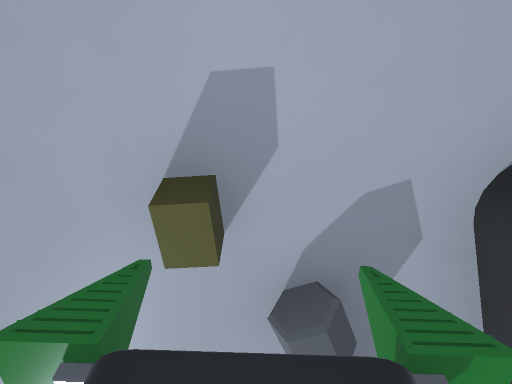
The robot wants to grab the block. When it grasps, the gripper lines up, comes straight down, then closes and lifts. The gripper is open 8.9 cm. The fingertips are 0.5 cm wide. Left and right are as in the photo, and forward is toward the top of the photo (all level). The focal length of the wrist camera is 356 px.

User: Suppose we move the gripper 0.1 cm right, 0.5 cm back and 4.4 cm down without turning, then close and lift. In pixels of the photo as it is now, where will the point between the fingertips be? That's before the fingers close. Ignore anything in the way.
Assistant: (259, 220)

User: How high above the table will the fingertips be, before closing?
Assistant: 1.4 cm

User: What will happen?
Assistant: A finger hits the block on the way in.
